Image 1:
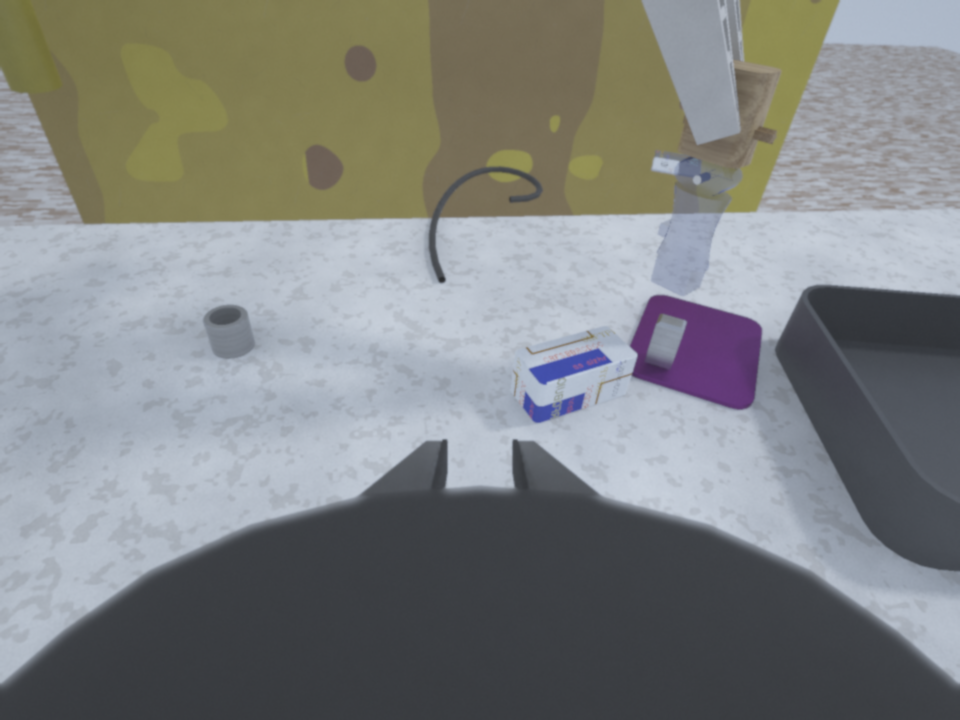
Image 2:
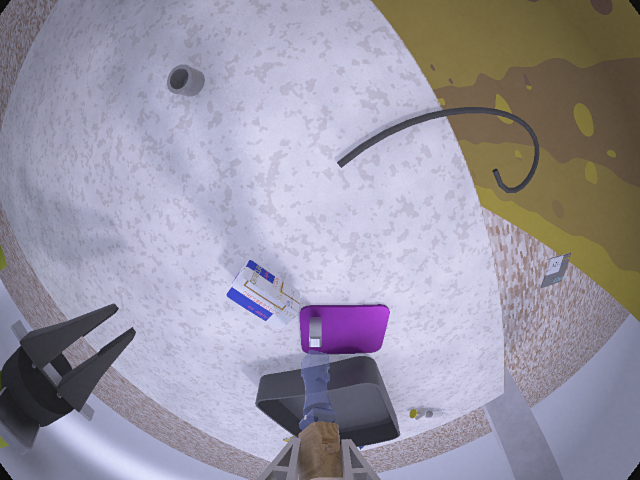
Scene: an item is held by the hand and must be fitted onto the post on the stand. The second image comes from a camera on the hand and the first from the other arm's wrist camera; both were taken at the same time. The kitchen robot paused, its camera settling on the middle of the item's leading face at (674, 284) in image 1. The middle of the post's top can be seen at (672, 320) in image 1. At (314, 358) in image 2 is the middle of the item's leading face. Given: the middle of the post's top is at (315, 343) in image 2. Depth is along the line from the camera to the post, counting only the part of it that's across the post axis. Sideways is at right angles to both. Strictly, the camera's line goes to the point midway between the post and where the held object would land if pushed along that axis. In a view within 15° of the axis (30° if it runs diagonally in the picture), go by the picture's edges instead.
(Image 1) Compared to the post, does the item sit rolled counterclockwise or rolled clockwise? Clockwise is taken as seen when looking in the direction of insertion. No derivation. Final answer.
clockwise

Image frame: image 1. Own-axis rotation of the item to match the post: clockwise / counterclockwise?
counterclockwise
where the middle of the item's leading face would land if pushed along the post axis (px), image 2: (315, 339)
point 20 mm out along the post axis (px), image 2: (314, 363)

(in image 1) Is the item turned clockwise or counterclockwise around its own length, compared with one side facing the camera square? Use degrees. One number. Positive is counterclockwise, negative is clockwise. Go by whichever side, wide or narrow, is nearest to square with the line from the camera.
-26
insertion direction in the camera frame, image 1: [-0.06, 0.76, 0.65]
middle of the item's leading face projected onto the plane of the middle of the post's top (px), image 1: (663, 318)
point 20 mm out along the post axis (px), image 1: (684, 284)
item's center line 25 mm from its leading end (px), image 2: (315, 387)

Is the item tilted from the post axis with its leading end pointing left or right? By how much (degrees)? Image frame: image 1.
1° right

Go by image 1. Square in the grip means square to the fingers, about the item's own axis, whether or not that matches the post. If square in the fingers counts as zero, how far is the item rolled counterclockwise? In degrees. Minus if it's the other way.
-24

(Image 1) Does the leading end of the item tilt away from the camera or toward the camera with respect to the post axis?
toward

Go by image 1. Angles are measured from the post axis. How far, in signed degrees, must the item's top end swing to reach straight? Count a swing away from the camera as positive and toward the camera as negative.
-3°

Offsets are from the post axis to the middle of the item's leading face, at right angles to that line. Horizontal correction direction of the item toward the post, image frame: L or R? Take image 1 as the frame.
R

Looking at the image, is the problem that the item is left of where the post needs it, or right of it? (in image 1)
It's left of it.

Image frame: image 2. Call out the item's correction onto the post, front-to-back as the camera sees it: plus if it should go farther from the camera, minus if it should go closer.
+4.0 mm

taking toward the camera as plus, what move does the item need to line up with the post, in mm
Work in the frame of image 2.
-4.0 mm
